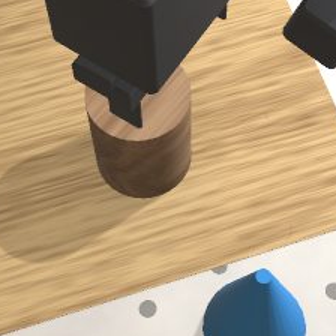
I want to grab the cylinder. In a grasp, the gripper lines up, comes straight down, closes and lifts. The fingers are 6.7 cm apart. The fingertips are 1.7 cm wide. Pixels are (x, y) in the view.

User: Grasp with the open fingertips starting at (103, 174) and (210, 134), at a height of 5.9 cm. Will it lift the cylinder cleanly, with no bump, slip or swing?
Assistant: No
